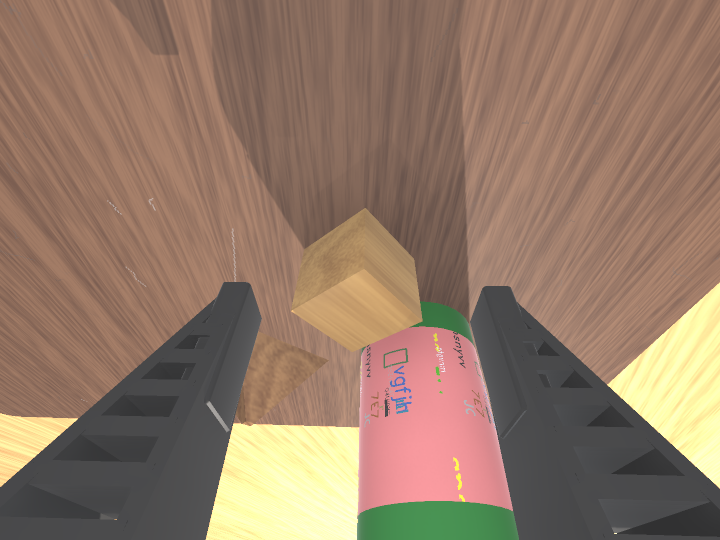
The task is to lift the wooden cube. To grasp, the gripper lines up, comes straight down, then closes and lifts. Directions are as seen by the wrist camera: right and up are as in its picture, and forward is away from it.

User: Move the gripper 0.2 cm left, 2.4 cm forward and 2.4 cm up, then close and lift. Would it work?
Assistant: No.

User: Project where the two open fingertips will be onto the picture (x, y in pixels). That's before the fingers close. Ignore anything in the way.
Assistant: (272, 228) and (446, 230)

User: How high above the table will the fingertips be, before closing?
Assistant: 1.1 cm

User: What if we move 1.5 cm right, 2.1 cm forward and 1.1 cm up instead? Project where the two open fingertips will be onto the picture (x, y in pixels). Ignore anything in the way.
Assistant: (319, 263) and (498, 266)
